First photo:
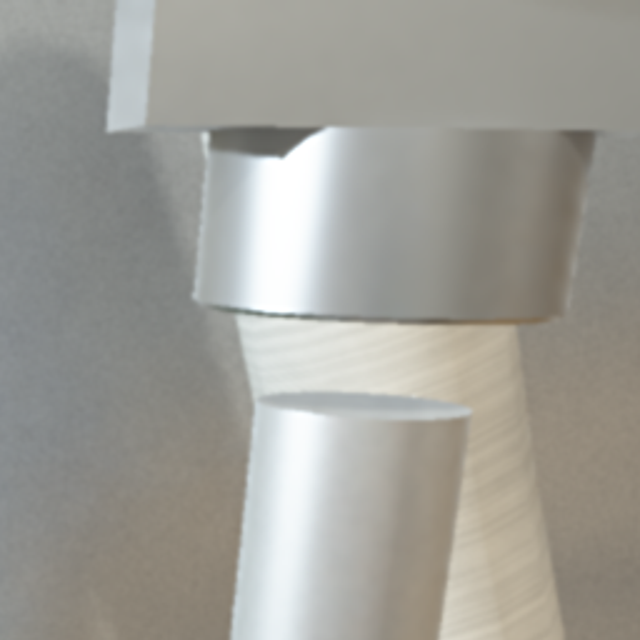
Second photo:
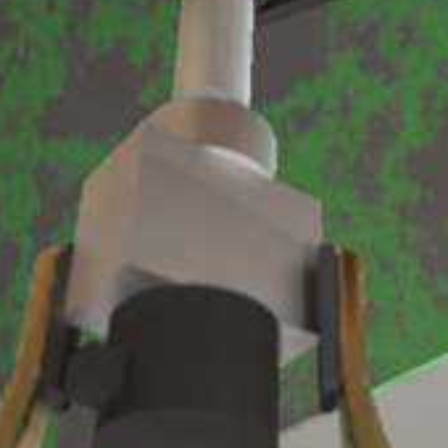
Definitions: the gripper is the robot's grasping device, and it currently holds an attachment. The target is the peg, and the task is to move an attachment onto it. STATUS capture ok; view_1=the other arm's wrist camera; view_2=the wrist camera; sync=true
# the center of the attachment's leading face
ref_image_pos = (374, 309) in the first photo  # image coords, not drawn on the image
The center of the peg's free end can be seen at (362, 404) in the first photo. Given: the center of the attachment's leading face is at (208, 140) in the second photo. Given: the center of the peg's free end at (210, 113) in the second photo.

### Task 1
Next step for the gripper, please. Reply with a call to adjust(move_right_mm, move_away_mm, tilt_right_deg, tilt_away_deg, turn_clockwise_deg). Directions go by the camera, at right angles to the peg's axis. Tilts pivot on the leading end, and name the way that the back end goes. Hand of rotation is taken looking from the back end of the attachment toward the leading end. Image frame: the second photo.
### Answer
adjust(0.0, 0.0, 0, 0, 0)
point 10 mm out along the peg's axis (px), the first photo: (387, 206)
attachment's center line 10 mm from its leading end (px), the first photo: (399, 103)
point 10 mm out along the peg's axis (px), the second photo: (206, 170)
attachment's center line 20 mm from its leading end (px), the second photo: (199, 264)
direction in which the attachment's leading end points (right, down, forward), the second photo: [-0.01, -0.77, 0.63]
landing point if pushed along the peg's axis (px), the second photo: (210, 113)
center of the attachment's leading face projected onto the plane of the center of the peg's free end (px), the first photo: (362, 404)
